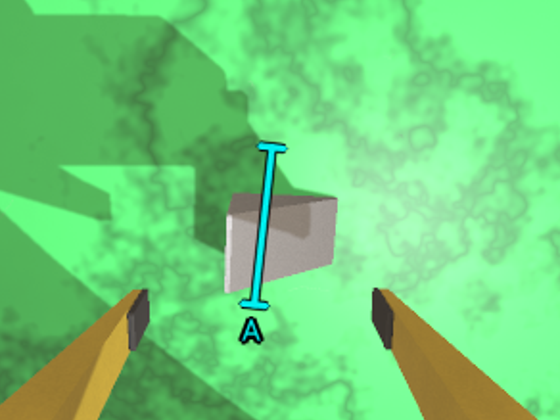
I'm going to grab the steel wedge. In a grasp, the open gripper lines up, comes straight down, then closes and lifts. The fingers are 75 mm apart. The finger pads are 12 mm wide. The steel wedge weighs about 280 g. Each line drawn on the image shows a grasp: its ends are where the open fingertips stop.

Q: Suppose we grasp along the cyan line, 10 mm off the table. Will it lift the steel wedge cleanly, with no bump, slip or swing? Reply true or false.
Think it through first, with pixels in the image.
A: Open fingertips: (254, 304) and (272, 147)
Way in: clear.
The fingers overlap it by 26 mm from their tips.
Width at the pads: 31 mm
Once gripped, the pads press on it head-on.
Weight: about 280 g
Center of mass: (269, 235), 3 mm horizontally from the middle of where it's gripped
The pads can hold that.
Answer: true
